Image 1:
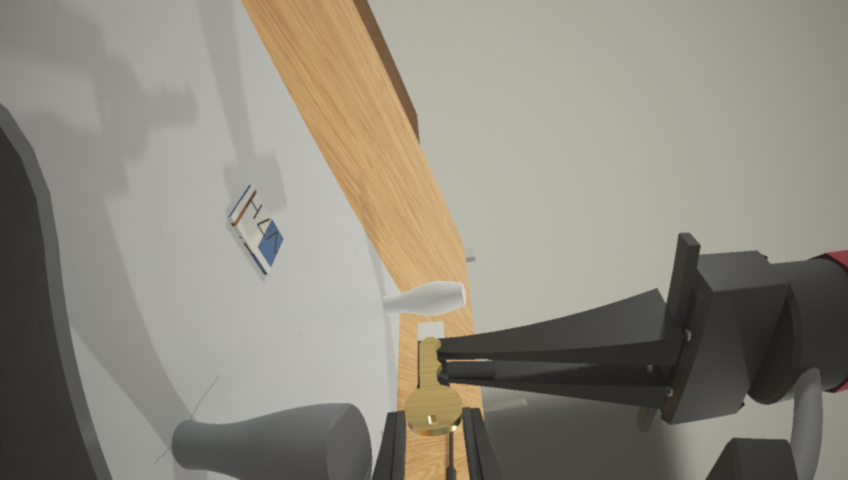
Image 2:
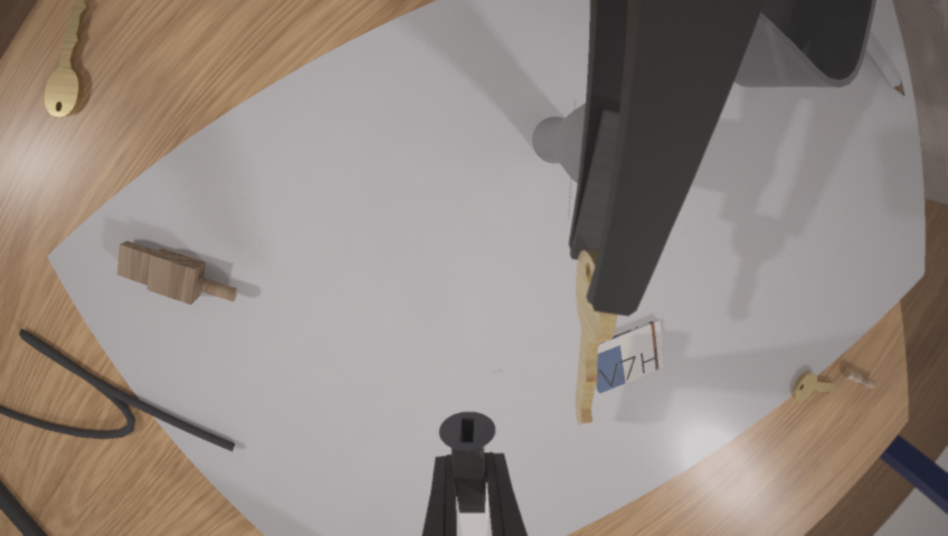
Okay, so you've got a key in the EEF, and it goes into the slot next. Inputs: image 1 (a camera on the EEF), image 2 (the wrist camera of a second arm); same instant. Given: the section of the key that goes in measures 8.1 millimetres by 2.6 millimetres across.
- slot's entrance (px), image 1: (433, 387)
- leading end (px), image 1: (430, 339)
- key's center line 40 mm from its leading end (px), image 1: (434, 422)
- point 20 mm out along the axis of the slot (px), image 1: (435, 423)
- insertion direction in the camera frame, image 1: [-0.02, -0.45, 0.89]
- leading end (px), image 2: (582, 421)
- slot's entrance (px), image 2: (467, 430)
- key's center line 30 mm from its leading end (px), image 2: (593, 316)
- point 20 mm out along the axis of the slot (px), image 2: (461, 366)
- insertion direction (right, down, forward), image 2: [0.05, 0.91, 0.42]
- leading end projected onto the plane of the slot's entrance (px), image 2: (582, 425)
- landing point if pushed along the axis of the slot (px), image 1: (430, 336)
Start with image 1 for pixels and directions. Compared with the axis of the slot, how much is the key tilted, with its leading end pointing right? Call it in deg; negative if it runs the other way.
0
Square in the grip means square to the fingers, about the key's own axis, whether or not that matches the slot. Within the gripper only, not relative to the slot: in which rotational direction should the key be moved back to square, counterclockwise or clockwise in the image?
Clockwise
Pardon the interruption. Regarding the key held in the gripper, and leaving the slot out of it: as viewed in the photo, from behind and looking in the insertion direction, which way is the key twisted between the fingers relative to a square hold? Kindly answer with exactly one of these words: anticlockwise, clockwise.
anticlockwise
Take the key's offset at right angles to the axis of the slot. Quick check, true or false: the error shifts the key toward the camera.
True
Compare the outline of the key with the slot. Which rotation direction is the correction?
Clockwise
